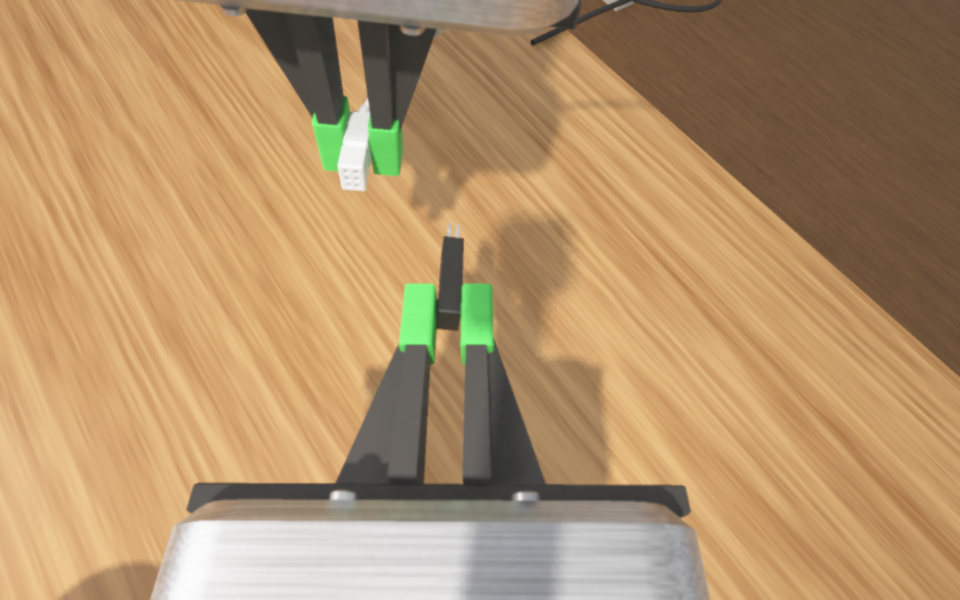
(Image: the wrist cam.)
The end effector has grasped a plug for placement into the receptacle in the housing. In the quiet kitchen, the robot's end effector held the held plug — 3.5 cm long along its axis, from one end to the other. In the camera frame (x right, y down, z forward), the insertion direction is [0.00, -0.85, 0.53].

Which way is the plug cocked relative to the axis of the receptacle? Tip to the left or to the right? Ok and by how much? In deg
1 degree right

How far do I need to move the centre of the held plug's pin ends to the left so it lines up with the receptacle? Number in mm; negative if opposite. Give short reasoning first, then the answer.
Tip at [453, 230], receptacle at [352, 179]
Gap along the axis ≈ 0.5 mm
Pushed straight in, it lands at [453, 229]
Its miss has a component of 105.7 px to the right
Scale that way ≈ 3.47 px/mm
Offset = 105.7 / 3.47 = 30.5 mm
Answer: 30.5

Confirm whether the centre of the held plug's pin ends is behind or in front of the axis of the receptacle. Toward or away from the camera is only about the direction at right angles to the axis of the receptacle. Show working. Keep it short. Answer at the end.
Tip at [453, 230], receptacle at [352, 179]
Gap along the axis ≈ 0.5 mm
Pushed straight in, it lands at [453, 229]
Its miss has a component of 35.2 px away from the viewer
Scale that way ≈ 2.34 px/mm
Offset = 35.2 / 2.34 = 15.0 mm
Answer: Behind

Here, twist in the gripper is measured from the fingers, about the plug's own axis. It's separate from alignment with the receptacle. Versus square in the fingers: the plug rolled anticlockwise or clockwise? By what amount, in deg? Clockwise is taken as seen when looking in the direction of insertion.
9 degrees clockwise

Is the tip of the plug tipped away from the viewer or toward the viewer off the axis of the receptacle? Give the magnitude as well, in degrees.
7 degrees away

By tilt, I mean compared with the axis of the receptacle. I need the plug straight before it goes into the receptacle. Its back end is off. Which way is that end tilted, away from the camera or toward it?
Toward the camera.

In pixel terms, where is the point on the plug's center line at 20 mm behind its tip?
[450, 279]

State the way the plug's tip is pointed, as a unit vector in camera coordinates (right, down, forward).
[0.00, -0.78, 0.63]

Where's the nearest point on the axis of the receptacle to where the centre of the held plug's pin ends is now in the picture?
[351, 180]
